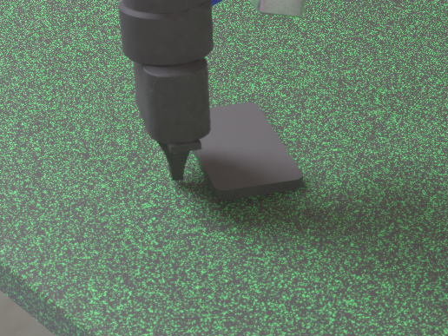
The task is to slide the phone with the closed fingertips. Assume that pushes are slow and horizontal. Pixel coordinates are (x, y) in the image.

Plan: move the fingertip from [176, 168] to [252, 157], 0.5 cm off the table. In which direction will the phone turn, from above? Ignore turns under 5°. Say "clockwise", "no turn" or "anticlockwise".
anticlockwise
